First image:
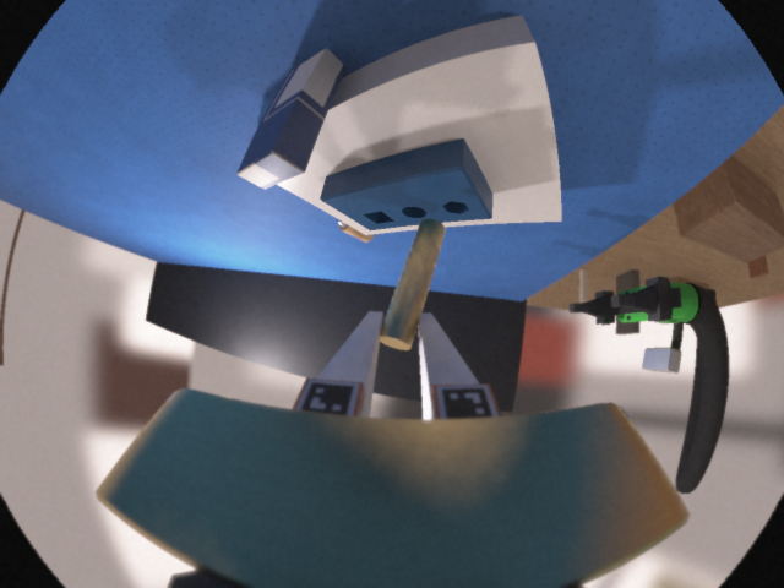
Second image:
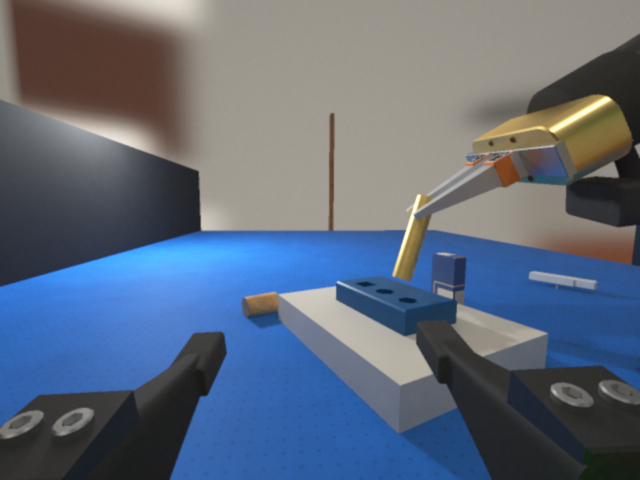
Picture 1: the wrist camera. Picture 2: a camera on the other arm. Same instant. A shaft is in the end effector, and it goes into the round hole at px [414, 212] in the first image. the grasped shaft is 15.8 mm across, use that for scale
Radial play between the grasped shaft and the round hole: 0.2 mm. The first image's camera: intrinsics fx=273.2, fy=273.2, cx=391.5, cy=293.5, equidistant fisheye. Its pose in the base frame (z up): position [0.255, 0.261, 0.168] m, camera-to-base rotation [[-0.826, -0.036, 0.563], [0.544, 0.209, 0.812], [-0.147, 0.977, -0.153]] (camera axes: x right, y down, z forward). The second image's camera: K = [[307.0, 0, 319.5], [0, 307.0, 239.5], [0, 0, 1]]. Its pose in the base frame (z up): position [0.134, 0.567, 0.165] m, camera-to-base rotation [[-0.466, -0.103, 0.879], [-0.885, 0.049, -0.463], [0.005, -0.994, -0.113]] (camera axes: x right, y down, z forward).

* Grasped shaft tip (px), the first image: [432, 228]
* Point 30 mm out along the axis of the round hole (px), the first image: [408, 257]
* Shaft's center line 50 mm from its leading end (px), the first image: [407, 303]
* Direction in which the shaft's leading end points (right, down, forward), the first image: [0.31, -0.85, 0.43]
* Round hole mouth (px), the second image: [384, 291]
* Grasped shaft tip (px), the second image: [401, 279]
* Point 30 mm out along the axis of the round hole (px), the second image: [385, 257]
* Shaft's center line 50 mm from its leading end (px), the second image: [419, 222]
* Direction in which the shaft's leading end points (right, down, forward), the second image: [-0.31, 0.95, -0.04]
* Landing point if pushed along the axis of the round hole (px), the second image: [400, 295]
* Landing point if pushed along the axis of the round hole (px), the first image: [434, 207]
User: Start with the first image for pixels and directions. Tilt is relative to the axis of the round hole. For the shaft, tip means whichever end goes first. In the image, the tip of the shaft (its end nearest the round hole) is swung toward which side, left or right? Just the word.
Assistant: right
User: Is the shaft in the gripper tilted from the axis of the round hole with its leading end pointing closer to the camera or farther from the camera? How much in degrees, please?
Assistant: Farther, 18°
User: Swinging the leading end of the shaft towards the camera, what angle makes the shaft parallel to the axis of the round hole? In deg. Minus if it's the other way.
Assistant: 18
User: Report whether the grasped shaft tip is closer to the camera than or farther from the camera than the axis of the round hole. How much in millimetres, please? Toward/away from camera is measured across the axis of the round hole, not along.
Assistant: Closer, 11 mm
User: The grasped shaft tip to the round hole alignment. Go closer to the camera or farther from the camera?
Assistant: Farther
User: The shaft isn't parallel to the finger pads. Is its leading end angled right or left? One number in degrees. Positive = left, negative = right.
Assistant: -16
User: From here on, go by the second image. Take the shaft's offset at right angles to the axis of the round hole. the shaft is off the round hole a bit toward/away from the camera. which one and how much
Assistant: toward, 10 mm
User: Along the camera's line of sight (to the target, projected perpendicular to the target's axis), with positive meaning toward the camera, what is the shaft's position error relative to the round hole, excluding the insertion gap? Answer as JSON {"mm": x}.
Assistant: {"mm": 10}
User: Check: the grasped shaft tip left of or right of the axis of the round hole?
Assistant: Right
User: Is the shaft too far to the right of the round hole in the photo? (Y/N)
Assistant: Y
